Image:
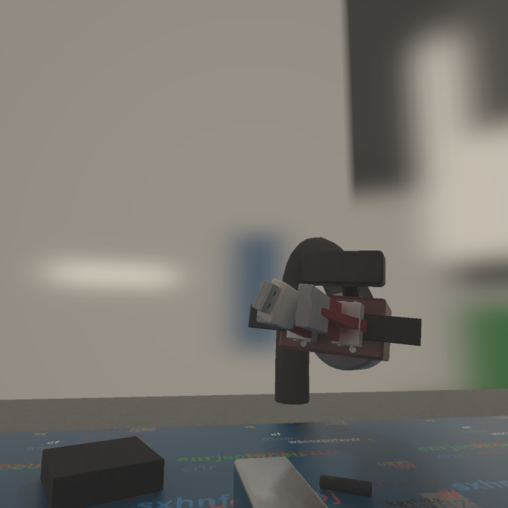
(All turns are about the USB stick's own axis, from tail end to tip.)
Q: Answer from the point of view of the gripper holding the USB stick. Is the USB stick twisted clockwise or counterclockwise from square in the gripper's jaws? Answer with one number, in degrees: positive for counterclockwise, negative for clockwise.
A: 19
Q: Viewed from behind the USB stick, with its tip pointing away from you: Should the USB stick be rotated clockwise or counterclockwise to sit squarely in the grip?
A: Clockwise
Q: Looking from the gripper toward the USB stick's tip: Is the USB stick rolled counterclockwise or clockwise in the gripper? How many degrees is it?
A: Counterclockwise, 19 degrees
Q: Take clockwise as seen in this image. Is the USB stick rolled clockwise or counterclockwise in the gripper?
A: Clockwise
